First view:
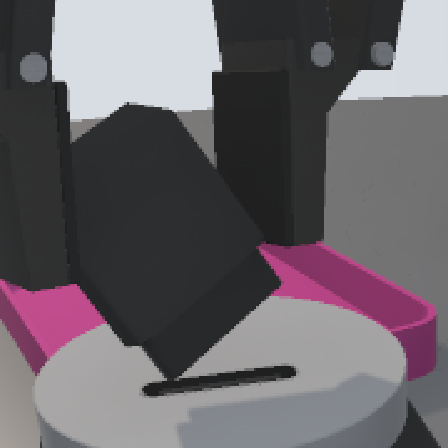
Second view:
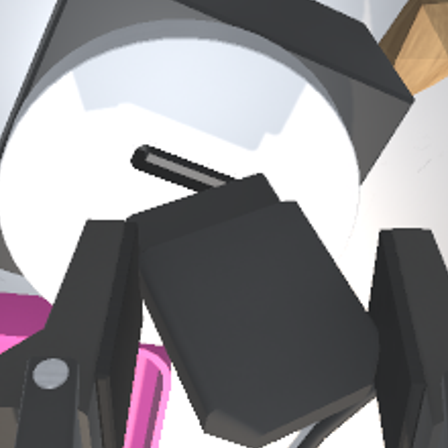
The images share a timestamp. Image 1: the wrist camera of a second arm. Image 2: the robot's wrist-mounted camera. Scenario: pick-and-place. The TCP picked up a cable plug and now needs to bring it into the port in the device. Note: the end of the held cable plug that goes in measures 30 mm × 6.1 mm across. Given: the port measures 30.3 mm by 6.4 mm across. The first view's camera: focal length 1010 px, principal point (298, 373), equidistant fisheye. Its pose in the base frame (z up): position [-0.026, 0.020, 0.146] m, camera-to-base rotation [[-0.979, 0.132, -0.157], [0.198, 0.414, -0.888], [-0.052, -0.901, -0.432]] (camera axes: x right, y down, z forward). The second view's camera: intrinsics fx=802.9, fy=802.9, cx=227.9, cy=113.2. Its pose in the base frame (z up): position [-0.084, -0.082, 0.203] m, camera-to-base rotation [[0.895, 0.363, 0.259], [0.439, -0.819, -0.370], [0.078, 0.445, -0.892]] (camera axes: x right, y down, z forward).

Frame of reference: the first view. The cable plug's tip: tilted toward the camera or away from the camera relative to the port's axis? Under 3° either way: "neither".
toward
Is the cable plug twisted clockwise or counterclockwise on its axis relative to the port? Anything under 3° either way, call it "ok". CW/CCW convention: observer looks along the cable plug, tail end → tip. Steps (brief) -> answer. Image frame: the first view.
Across its tip, its midline runs from (169, 381) to (279, 282)
Matched to the port, that would run from (162, 376) to (289, 283)
So it's rolled about 25° counterclockwise
=> counterclockwise
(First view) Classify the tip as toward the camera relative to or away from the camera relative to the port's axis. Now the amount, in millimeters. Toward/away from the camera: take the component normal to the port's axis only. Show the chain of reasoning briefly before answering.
The first view: tip at (225, 330), port at (219, 380)
The second view: tip at (195, 201), port at (201, 179)
Let g be the gap along the axis, d the offset away from the first view's camera, and s the offset to the right in the first view
s ≈ 2.1 mm
In the first view it looks 9.4 mm out along the axis: 0.9 g + 0.43 d = 9.4
In the second view it looks -1.4 mm across the axis (right is positive): -0.58 d - 0.82 s = -1.4
Solving: g = 10.7 mm, d = -0.6 mm
=> toward, 0.6 mm
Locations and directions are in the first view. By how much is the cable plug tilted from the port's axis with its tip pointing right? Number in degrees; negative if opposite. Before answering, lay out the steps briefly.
Tip at (225, 330)
30 mm back along its center line: (130, 204)
If it were straight, that would be at (212, 177)
The difference has a component of 85.3 px left
At about 5.49 px/mm, that's 85.3 / 5.49 = 15.5 mm
Its tail end leans asin(15.5 / 30) = 31° that way, so its tip points right
=> +31
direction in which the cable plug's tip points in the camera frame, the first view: [0.57, 0.77, 0.29]
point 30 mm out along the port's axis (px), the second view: (209, 269)
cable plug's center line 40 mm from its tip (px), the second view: (297, 386)
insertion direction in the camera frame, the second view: [-0.08, -0.44, 0.89]
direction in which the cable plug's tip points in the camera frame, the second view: [-0.44, -0.70, 0.56]
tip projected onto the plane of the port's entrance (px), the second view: (193, 173)
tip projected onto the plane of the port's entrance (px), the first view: (230, 381)
